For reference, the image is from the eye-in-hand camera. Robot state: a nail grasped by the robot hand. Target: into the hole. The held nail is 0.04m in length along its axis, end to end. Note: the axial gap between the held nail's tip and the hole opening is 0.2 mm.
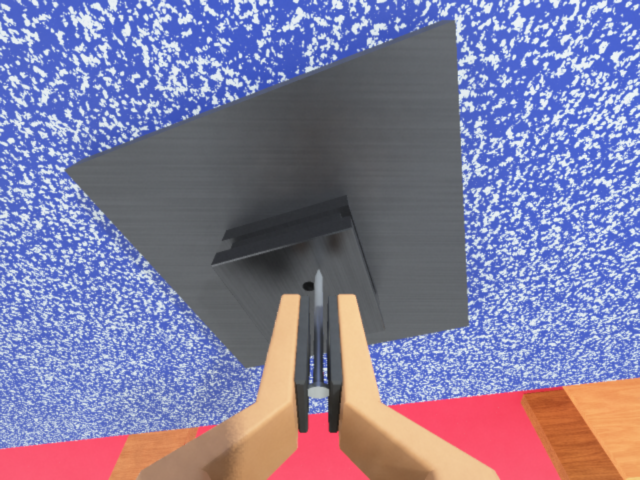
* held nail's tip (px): (318, 269)
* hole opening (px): (309, 286)
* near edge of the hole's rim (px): (309, 281)
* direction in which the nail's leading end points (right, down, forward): [0.00, -0.60, 0.80]
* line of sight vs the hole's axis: 46 degrees
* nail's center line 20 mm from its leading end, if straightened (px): (318, 319)
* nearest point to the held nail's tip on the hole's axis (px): (309, 286)
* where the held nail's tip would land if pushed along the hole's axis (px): (318, 269)
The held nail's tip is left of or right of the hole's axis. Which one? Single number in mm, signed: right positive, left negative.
+3
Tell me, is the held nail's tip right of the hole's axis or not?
yes
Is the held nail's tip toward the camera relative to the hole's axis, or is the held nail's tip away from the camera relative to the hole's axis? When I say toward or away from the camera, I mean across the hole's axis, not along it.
toward
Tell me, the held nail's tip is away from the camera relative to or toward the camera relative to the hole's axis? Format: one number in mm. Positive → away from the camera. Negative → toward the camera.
-8
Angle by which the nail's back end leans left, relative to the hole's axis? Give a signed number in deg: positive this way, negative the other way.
0
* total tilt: 0 degrees
